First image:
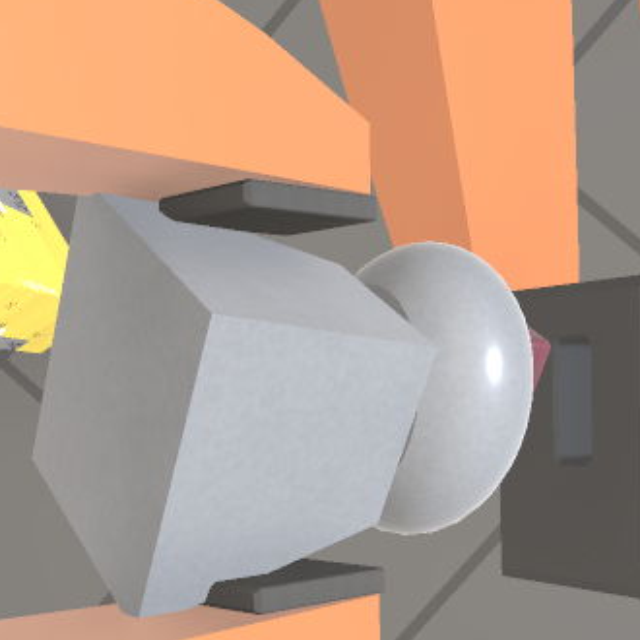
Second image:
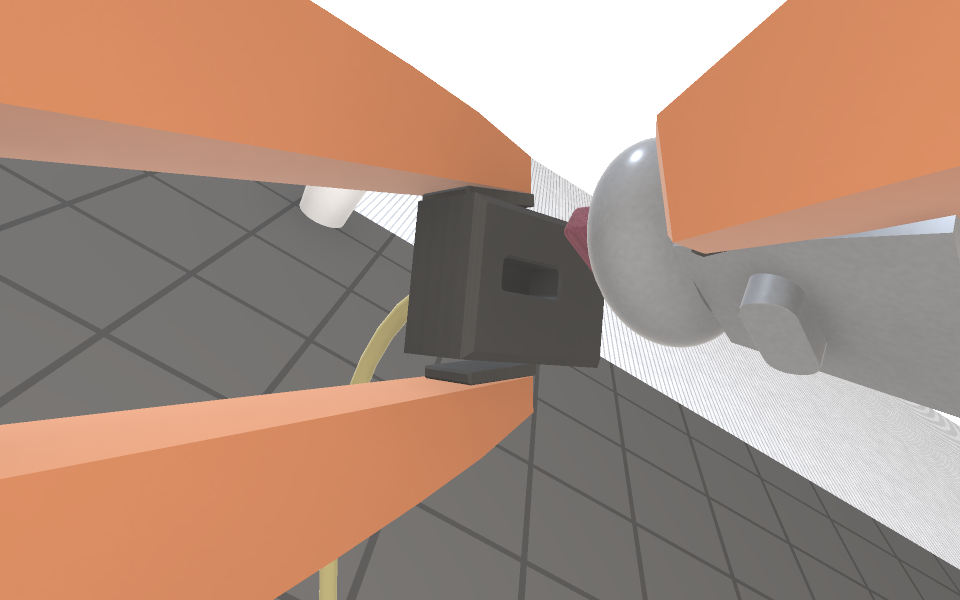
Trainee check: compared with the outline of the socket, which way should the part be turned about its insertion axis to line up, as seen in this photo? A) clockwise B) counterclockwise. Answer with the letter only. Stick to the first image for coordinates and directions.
B
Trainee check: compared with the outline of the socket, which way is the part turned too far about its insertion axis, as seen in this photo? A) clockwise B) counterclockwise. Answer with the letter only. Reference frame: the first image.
A
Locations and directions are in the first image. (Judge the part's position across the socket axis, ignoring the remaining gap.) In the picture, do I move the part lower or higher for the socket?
Move it lower in the picture.
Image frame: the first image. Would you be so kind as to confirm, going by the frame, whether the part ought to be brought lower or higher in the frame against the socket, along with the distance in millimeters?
Lower, 1.6 mm
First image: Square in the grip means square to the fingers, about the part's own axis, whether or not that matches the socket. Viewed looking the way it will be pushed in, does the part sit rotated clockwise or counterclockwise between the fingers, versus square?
clockwise
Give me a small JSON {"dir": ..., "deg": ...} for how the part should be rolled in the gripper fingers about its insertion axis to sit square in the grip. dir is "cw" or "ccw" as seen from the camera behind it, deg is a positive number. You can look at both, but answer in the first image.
{"dir": "ccw", "deg": 31}
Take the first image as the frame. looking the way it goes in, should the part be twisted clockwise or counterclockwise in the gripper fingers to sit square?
counterclockwise
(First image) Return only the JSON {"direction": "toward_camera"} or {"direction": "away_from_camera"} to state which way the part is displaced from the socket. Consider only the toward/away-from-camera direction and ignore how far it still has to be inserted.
{"direction": "toward_camera"}
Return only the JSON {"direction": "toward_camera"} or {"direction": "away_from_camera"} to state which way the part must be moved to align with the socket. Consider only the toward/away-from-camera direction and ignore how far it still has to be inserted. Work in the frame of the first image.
{"direction": "away_from_camera"}
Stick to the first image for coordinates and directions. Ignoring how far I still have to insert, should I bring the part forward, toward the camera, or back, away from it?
I should bring it back.
